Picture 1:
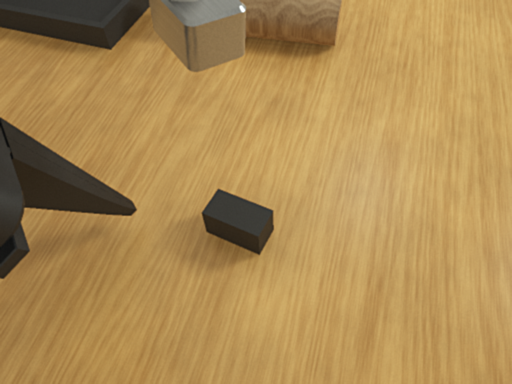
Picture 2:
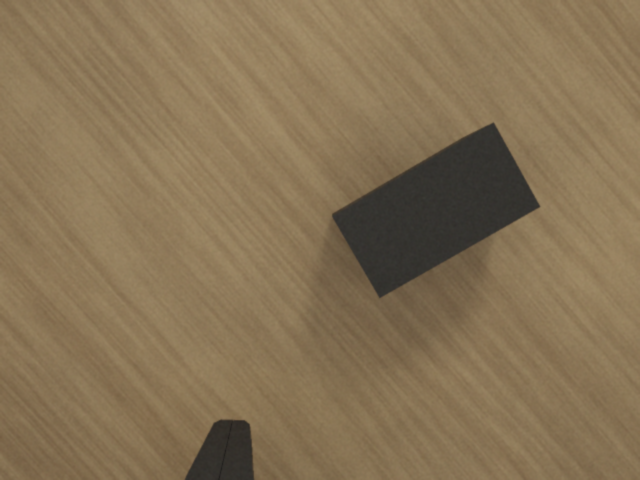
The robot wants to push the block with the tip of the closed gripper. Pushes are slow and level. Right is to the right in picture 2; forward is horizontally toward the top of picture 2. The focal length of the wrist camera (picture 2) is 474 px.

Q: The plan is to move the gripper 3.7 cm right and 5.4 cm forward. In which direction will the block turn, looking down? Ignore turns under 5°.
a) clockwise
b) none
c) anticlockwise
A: a
